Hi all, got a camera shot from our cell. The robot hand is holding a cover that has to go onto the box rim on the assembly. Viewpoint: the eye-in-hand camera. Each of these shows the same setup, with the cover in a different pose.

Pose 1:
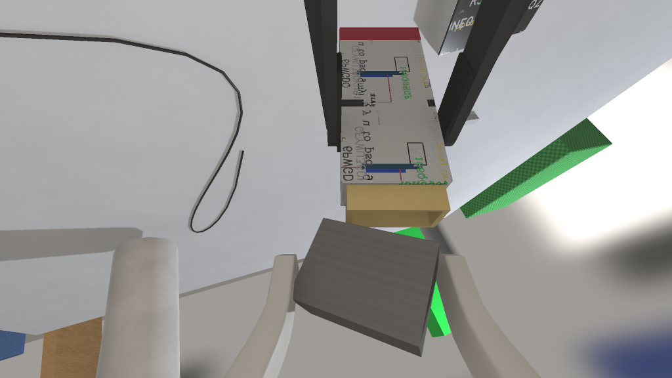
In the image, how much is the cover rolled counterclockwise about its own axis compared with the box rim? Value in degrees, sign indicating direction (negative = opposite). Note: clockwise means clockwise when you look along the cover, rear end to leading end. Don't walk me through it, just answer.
17
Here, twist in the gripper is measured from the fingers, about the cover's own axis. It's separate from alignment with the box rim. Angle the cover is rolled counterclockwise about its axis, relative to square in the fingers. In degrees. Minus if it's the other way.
17
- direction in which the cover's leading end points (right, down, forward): [0.36, -0.80, 0.49]

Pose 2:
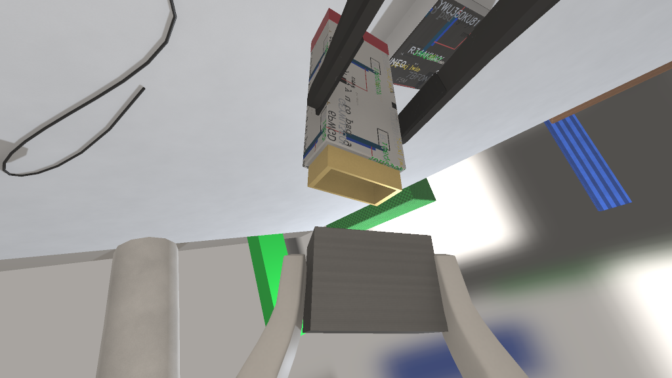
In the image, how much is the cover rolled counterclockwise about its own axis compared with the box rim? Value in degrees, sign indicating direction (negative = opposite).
19
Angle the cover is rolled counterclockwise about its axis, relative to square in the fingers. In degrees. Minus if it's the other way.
-12
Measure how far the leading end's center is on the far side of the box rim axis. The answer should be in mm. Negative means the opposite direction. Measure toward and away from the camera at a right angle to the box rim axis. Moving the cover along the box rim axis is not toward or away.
-3.5
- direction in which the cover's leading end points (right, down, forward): [0.00, -0.87, 0.49]

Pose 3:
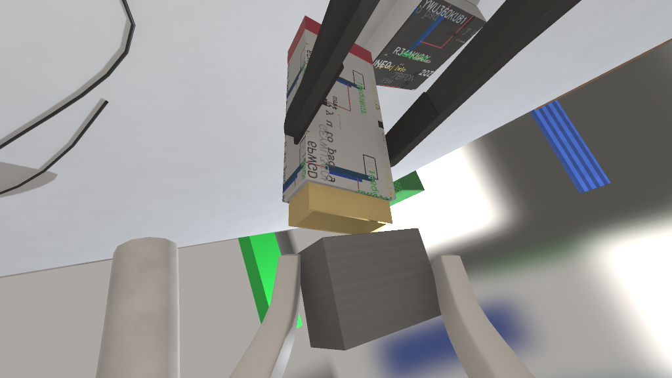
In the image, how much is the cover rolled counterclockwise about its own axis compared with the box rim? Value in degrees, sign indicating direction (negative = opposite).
3
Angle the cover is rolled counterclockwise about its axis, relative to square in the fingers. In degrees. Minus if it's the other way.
-29
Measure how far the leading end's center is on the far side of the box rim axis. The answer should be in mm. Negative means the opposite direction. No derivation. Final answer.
-2.5
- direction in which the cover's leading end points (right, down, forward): [-0.21, -0.91, 0.35]

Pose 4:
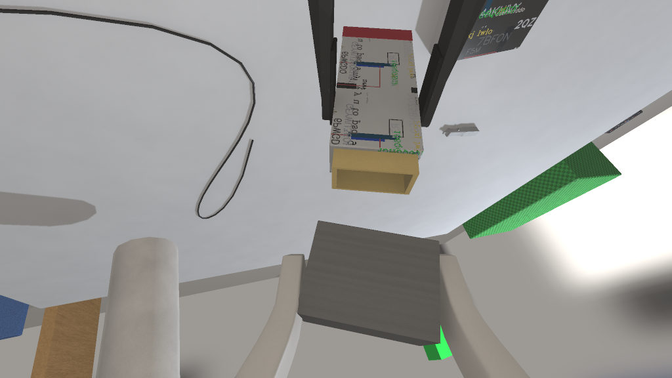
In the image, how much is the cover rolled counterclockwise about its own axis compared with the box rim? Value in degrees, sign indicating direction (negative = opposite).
1
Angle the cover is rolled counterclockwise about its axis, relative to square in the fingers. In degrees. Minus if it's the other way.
0
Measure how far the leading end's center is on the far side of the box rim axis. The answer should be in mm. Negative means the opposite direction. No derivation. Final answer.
-6.7
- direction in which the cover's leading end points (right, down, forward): [0.19, -0.84, 0.51]

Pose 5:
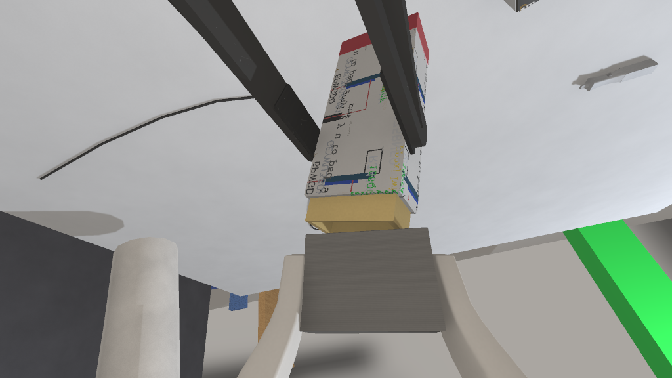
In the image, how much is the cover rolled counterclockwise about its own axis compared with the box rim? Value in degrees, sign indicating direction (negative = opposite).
-20
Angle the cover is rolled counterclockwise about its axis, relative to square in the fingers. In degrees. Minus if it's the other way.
9
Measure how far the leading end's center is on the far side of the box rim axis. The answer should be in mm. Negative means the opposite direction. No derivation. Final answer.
-3.2
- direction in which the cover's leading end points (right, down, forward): [0.00, -0.87, 0.49]

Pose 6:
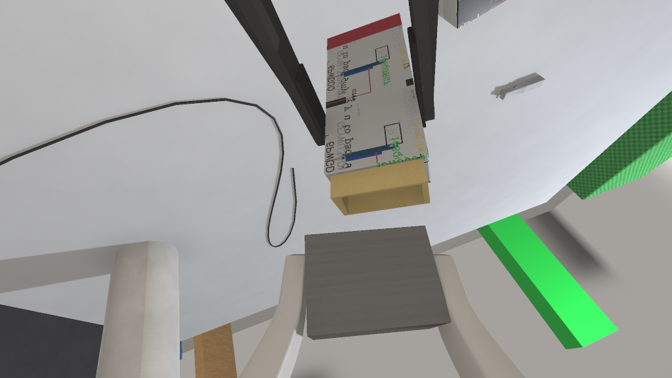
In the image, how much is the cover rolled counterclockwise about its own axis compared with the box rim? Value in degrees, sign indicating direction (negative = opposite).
-20
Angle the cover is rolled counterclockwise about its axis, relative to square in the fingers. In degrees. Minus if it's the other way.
0
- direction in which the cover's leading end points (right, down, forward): [-0.08, -0.85, 0.52]
